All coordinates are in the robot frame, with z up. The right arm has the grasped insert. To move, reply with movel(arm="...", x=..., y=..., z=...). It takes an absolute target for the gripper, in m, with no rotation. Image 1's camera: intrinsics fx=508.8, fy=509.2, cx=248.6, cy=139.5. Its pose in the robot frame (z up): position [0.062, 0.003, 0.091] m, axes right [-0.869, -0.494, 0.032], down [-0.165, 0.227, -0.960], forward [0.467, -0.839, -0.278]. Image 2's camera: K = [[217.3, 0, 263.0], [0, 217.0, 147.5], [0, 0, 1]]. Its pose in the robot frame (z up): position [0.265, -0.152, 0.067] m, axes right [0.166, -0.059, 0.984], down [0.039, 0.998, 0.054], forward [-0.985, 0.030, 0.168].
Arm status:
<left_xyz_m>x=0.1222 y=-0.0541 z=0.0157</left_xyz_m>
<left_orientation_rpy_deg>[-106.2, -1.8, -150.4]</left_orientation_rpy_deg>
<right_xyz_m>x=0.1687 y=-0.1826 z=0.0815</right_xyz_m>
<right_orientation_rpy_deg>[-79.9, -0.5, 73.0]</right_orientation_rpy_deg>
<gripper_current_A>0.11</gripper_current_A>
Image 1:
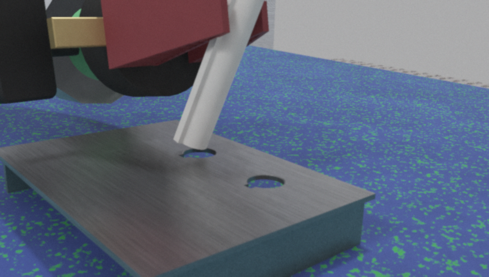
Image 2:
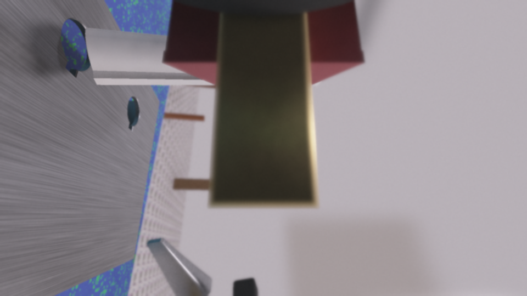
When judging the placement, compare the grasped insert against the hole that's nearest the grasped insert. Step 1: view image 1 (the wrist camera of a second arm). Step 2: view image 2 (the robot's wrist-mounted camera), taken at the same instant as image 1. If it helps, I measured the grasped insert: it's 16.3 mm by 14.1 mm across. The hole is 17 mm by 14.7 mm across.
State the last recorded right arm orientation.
[-79.9, -0.5, 73.0]
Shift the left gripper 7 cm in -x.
movel(arm="left", x=0.0522, y=-0.0541, z=0.0157)
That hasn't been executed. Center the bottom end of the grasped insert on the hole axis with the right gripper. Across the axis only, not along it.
movel(arm="right", x=0.1663, y=-0.1853, z=0.0815)
